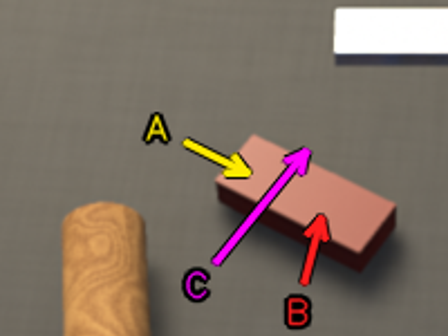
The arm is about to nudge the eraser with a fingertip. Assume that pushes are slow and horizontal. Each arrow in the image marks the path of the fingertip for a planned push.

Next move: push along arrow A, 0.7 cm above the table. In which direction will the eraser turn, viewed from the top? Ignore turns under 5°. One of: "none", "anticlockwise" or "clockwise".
none
